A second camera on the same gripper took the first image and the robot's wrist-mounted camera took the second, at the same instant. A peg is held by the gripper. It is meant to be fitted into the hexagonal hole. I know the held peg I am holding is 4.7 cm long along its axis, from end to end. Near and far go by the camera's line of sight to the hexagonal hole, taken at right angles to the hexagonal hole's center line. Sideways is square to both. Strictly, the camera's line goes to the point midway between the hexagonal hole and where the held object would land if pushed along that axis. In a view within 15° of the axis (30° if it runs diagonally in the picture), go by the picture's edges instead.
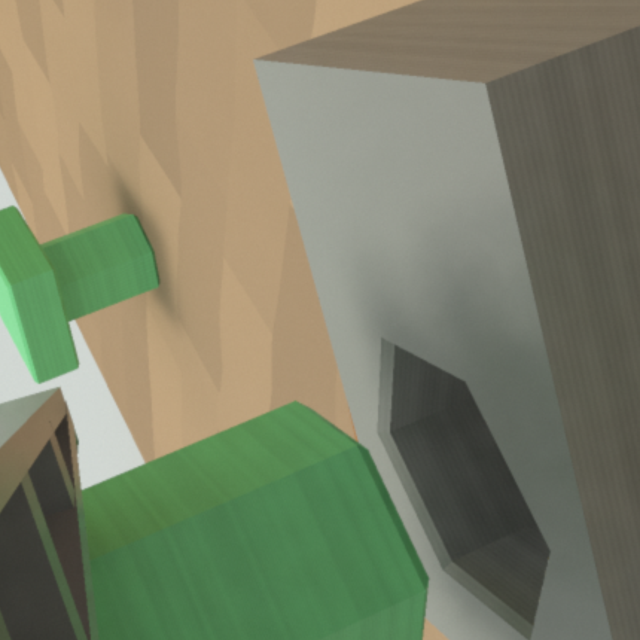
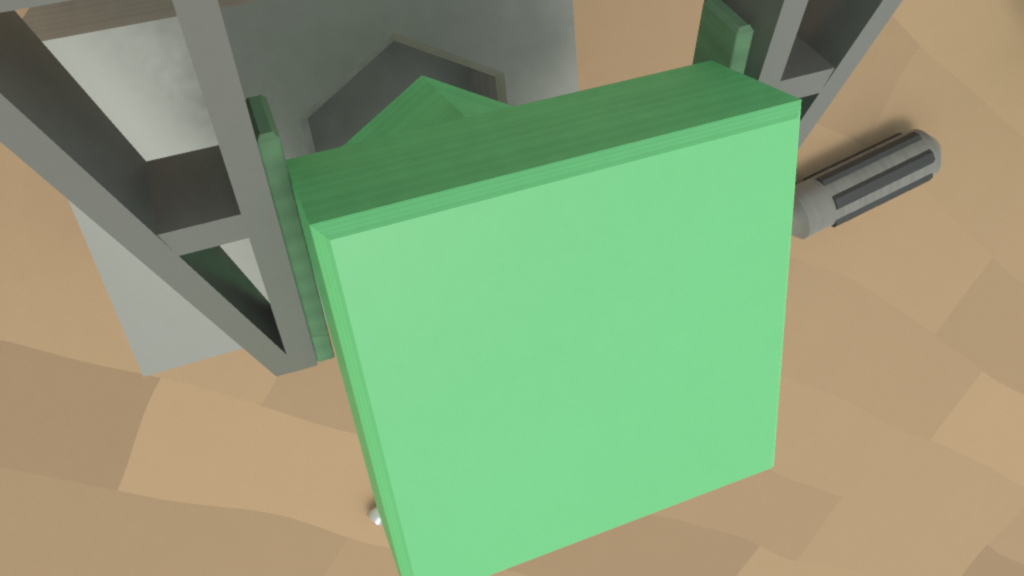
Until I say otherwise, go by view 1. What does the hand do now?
It's lined up and straight, so push it straight in.
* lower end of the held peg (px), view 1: (365, 524)
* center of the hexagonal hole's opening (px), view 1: (453, 484)
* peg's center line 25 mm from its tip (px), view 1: (135, 626)
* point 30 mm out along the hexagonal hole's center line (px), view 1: (183, 604)
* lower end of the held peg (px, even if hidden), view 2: (436, 177)
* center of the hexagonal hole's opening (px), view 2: (415, 151)
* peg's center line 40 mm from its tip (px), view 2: (560, 332)
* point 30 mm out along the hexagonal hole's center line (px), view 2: (486, 240)
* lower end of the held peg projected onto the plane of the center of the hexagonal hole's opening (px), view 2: (416, 152)
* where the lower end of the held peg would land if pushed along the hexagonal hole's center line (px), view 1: (452, 485)
